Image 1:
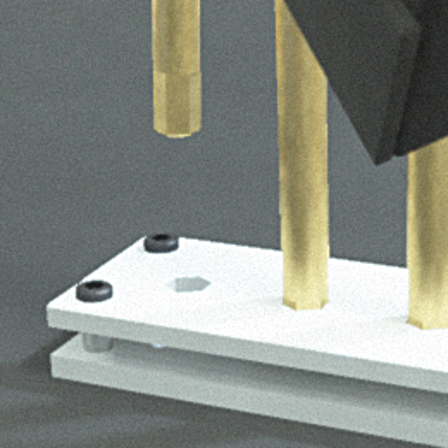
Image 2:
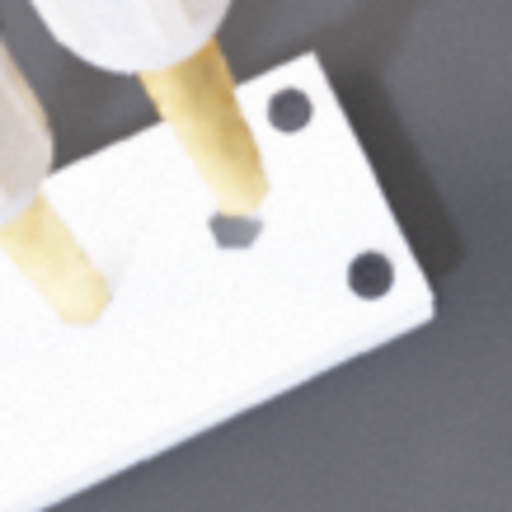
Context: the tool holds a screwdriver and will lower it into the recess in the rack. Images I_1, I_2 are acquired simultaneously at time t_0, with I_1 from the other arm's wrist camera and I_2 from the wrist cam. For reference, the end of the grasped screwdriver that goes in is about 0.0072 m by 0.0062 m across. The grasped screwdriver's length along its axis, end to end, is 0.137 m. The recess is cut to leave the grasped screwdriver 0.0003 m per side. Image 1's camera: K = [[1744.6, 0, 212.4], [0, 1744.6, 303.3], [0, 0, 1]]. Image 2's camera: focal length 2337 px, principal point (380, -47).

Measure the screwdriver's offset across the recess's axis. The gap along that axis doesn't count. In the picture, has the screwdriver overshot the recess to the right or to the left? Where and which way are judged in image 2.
It has overshot to the right.
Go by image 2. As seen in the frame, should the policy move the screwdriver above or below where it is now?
Above
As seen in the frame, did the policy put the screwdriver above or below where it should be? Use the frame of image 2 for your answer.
Below
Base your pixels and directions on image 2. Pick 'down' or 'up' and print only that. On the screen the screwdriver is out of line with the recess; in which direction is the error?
down
